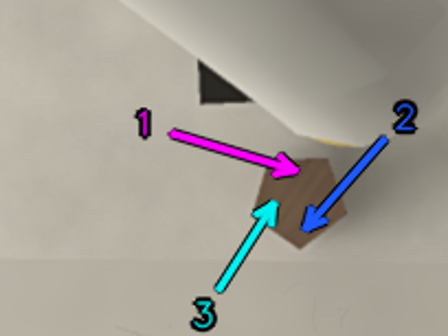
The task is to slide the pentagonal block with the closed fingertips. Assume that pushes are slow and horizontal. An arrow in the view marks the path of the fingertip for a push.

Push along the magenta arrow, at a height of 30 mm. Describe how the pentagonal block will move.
It slides, and turns clockwise by about 35° (seen from above).
